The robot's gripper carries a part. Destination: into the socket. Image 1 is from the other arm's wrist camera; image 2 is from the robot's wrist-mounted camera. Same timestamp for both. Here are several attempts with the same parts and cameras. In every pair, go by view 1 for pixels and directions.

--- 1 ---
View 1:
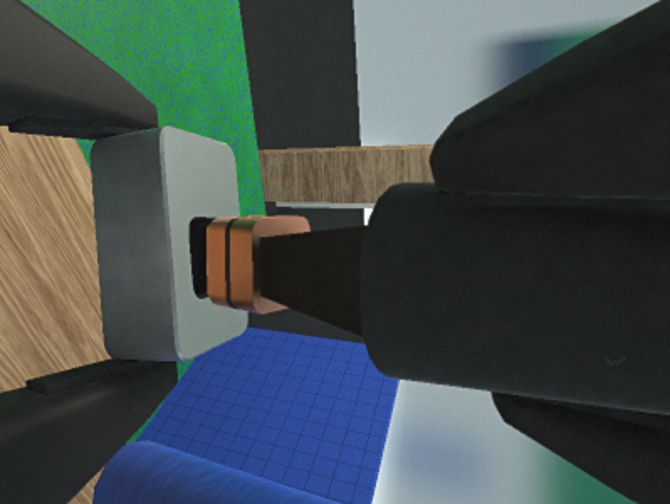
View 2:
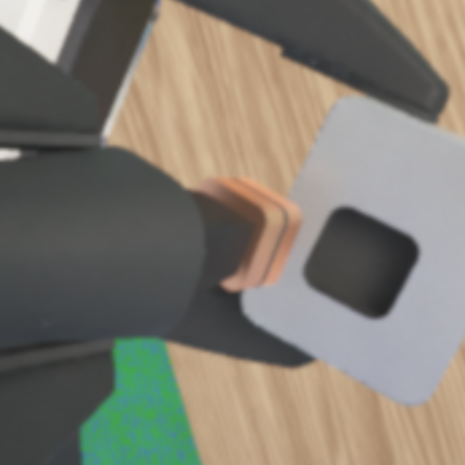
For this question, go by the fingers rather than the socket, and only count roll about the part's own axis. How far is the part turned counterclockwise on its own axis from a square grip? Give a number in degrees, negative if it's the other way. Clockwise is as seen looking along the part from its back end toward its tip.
-31.1
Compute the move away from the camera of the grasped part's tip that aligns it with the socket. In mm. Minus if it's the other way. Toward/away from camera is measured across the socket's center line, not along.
15
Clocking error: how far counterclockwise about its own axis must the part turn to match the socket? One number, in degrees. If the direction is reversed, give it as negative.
-1.7
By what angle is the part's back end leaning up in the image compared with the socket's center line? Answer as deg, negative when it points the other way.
-6.3

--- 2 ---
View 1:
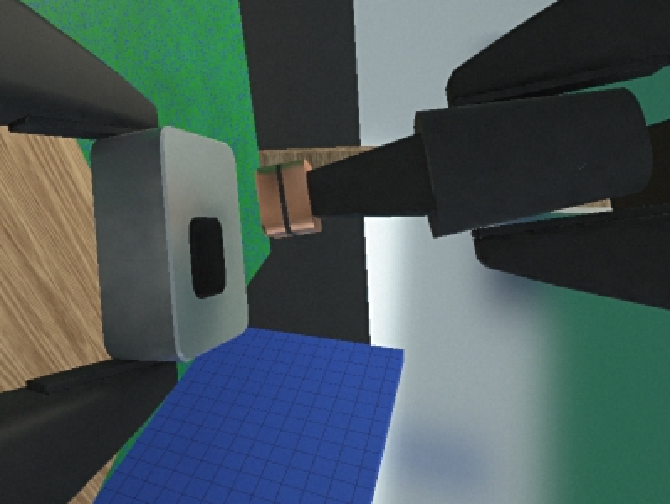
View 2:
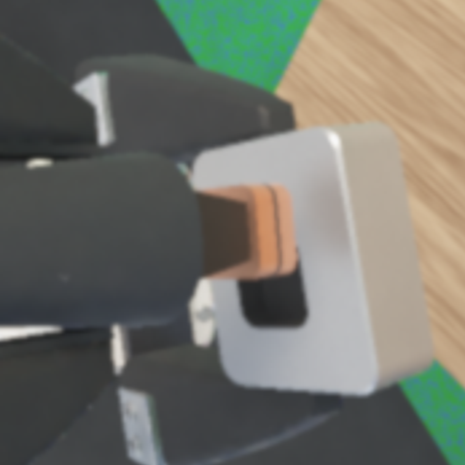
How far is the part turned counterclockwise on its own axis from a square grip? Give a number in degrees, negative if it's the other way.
0.0
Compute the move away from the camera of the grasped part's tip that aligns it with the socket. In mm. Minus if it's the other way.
-9
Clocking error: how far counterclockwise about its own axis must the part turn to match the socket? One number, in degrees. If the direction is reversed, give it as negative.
2.2
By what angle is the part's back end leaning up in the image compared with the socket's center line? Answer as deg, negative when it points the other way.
3.9

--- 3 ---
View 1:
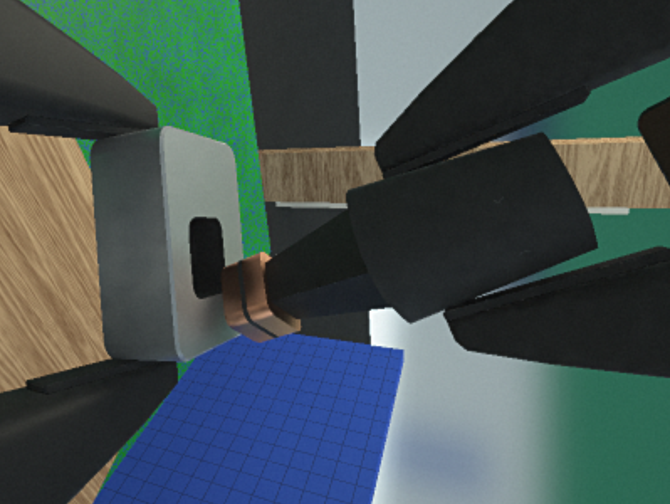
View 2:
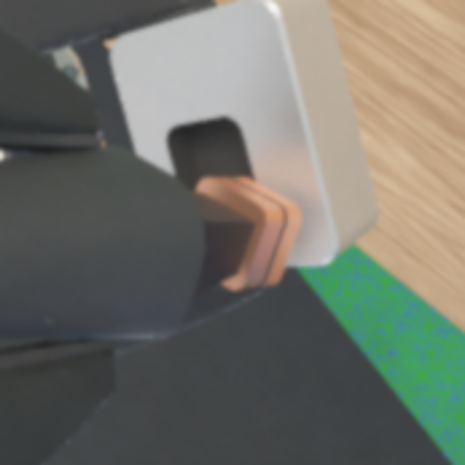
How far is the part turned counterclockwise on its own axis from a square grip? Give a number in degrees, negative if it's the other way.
-28.8
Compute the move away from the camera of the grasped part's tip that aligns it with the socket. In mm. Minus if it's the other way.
-9
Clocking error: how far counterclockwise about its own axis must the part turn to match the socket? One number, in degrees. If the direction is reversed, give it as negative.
28.8
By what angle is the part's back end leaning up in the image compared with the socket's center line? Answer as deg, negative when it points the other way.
16.7

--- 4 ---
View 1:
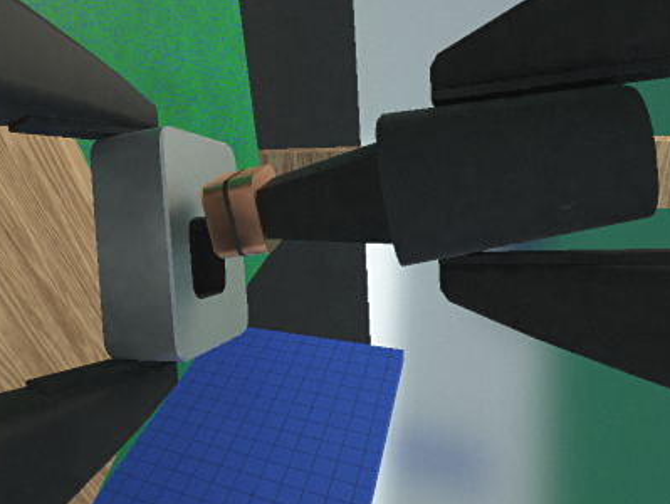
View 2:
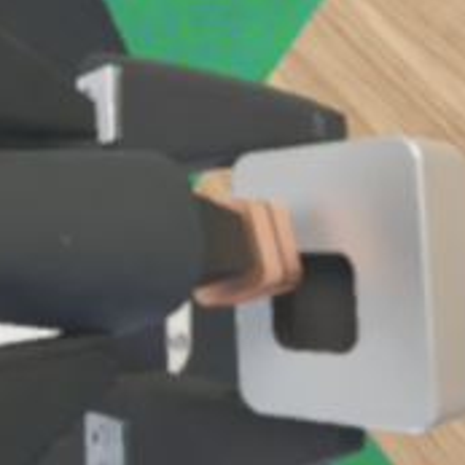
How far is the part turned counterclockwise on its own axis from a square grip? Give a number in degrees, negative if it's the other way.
15.4
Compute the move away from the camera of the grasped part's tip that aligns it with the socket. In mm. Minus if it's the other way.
5
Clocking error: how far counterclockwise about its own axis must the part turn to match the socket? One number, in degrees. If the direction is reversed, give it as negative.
-16.3
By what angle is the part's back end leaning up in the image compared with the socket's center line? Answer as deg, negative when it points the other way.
3.1

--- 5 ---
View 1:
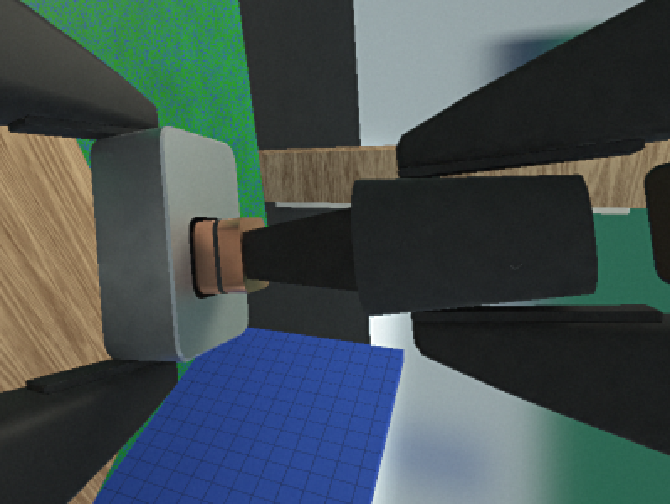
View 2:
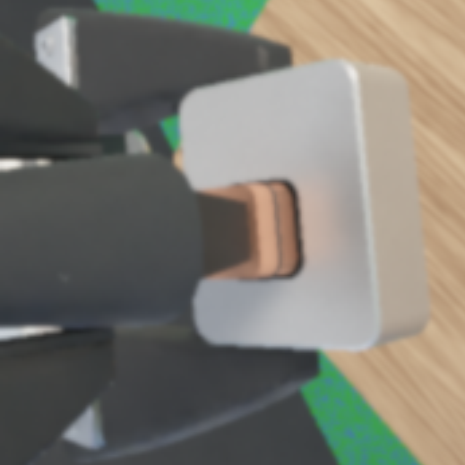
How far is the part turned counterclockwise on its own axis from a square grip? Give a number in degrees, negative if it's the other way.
0.0
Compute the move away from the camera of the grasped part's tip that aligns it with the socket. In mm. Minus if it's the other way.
0
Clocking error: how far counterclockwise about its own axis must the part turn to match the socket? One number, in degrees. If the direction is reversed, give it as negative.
0.0
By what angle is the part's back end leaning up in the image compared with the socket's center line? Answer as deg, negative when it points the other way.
0.0
